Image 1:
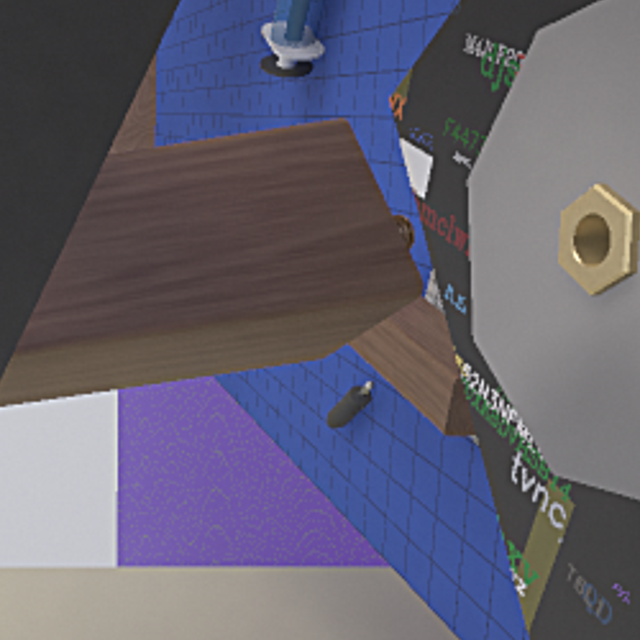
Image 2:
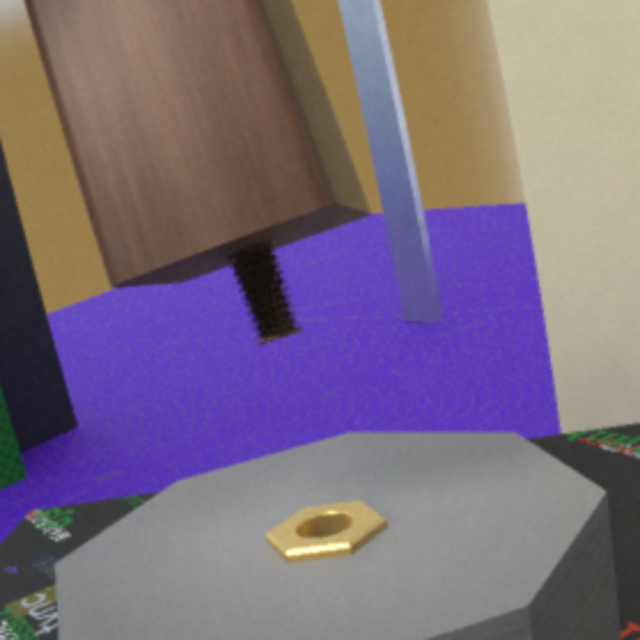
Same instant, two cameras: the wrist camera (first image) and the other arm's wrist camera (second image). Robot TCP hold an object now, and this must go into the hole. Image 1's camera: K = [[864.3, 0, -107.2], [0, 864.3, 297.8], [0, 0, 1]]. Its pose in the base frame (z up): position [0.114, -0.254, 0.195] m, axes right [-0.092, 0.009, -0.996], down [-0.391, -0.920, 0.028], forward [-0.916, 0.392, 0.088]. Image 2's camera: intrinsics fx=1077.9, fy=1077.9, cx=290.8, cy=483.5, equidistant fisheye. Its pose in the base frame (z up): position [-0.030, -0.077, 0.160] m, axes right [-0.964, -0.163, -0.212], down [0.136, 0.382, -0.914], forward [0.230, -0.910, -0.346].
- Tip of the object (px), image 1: (401, 233)
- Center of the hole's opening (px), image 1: (590, 240)
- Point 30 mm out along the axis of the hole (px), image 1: (367, 247)
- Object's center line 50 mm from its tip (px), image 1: (69, 284)
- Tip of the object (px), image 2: (280, 338)
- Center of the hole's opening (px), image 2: (324, 524)
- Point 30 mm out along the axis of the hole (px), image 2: (272, 292)
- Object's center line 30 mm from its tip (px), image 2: (198, 99)
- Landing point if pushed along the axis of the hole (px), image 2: (323, 531)
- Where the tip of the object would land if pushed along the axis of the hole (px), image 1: (585, 227)

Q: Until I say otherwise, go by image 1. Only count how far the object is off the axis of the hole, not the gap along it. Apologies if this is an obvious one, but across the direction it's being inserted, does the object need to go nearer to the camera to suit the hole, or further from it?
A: nearer

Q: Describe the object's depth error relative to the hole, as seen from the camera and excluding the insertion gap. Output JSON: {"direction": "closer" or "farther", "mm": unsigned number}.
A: {"direction": "farther", "mm": 1}

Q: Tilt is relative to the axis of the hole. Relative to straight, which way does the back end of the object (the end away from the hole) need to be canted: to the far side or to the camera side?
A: Far side

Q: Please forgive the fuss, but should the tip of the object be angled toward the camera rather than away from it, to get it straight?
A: Yes

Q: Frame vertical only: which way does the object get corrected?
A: Toward the bottom

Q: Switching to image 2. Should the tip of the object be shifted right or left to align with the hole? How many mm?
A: 0 mm
